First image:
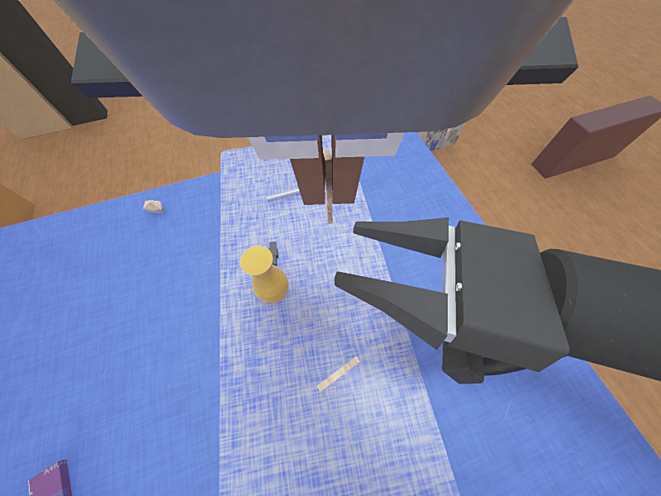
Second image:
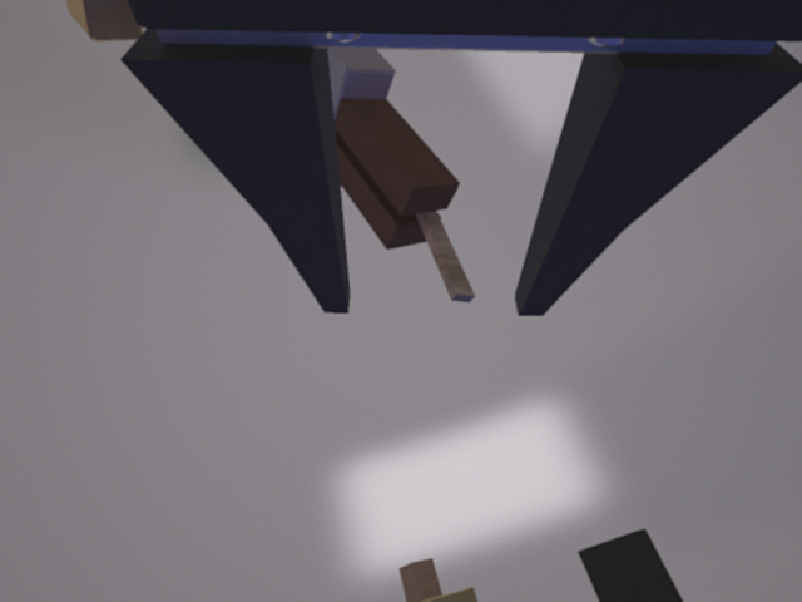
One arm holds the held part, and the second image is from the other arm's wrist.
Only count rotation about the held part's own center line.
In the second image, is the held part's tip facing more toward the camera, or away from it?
toward

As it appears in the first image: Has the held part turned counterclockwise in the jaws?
yes

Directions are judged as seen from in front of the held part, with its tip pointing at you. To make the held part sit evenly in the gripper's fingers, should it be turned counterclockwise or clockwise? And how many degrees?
counterclockwise, 9°

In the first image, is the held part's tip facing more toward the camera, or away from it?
away
